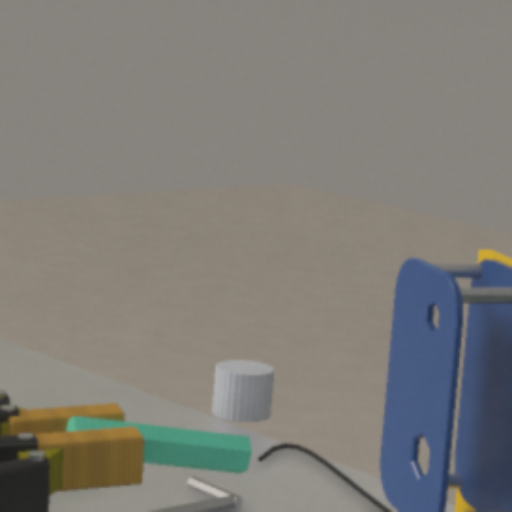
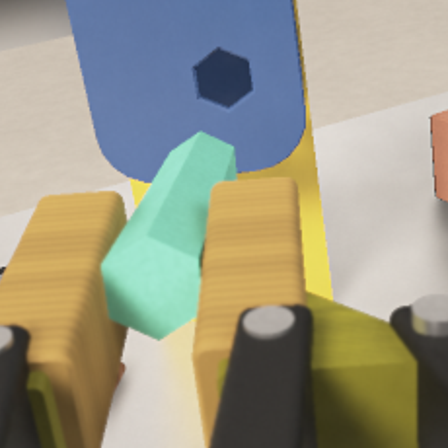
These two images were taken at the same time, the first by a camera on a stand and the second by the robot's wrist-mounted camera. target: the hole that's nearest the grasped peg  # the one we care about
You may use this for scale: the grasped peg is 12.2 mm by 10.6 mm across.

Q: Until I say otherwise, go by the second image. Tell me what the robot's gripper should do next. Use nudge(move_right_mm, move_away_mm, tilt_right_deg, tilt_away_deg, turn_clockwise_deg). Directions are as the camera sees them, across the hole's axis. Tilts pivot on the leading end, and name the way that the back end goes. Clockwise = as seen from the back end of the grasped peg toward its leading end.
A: nudge(0.5, 1.4, 3, 7, -3)
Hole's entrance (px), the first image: (420, 455)
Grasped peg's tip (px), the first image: (244, 455)
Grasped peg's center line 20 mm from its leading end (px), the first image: (184, 448)
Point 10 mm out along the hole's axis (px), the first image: (391, 456)
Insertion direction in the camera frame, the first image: [0.94, 0.05, 0.34]
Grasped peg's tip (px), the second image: (204, 167)
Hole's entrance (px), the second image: (223, 80)
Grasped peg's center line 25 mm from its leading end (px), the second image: (186, 208)
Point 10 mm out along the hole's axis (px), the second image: (221, 92)
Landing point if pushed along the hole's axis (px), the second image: (223, 73)
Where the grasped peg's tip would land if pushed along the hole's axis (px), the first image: (420, 451)
